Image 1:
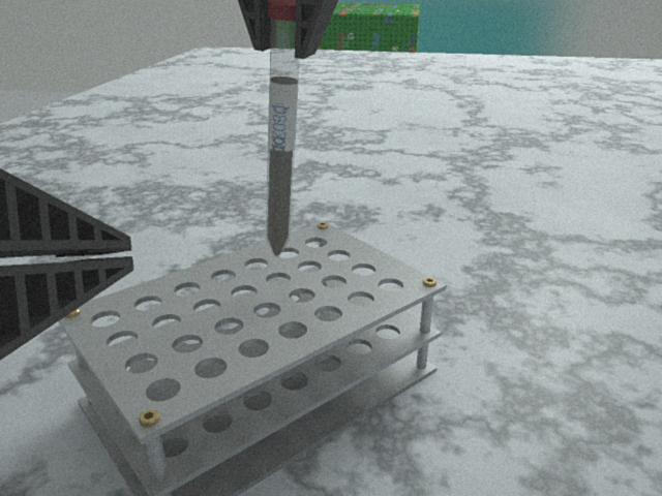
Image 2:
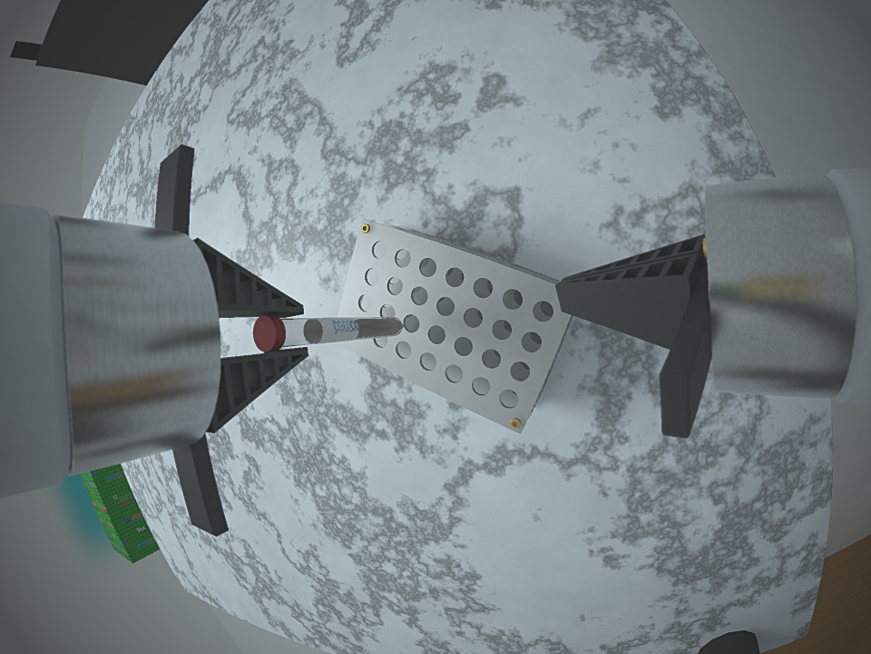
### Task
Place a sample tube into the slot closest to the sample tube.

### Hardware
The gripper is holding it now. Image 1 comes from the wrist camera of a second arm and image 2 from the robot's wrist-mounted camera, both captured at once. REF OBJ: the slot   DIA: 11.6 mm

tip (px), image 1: (276,255)
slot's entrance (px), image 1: (278,278)
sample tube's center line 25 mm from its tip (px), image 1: (278,206)
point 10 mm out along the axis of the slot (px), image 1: (277,259)
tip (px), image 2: (401,326)
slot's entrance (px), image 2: (411,323)
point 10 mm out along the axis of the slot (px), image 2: (403,325)
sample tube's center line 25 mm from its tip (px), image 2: (379,327)
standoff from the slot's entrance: 12 mm
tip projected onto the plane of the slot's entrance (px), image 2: (411,323)
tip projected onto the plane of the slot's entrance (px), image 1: (277,279)
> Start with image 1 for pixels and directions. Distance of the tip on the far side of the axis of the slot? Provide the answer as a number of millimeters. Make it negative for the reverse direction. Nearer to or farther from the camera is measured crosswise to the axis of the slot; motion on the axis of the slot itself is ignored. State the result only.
0
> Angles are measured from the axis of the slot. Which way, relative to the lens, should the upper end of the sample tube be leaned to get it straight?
Away from the lens
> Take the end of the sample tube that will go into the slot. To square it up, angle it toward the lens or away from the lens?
Toward the lens
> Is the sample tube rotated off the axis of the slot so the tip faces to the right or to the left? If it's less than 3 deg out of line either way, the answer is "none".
left
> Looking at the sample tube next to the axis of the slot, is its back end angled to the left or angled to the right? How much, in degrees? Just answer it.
4.1 deg right
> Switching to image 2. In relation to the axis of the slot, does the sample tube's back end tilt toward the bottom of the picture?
no
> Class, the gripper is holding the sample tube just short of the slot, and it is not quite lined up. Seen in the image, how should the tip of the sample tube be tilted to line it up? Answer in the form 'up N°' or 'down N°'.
up 5.7°
